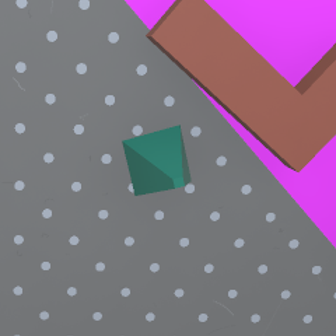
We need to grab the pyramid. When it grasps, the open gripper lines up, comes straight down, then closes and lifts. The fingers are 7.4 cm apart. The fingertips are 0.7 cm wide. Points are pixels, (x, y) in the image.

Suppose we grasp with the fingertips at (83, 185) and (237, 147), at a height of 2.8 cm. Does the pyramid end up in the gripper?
Yes.
